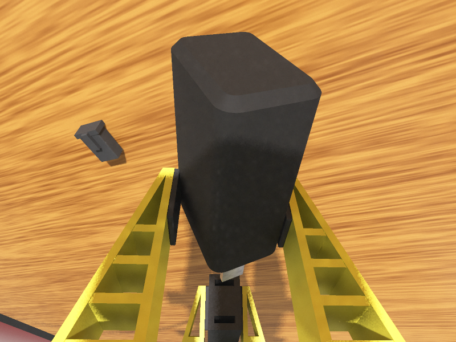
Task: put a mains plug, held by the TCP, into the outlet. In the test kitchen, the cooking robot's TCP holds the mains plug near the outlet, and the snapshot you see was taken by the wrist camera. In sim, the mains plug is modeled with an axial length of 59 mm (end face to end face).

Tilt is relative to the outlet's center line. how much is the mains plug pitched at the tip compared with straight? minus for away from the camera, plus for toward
+6°
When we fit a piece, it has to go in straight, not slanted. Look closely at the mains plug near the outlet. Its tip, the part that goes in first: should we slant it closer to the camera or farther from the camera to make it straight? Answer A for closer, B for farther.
B
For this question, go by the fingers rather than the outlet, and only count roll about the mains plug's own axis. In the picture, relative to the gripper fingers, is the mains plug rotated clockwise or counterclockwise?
It's rotated counterclockwise.
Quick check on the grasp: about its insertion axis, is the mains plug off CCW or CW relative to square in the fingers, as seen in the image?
CCW
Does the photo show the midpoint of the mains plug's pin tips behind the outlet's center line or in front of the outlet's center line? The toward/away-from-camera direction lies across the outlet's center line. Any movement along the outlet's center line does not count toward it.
Behind
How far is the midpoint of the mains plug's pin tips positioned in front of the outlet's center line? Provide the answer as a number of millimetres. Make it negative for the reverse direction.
-2.4
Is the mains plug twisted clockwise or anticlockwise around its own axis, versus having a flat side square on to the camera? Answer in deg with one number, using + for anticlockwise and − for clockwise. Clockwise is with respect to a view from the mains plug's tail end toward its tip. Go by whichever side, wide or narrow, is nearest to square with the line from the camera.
+28
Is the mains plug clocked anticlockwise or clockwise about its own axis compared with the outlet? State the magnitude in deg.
Anticlockwise, 23 deg
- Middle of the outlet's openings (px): (224, 300)
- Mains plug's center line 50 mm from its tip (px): (236, 108)
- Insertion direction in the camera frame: [-0.05, 0.67, 0.74]
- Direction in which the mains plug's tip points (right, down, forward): [-0.06, 0.74, 0.67]
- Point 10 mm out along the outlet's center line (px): (225, 289)
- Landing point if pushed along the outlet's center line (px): (219, 293)
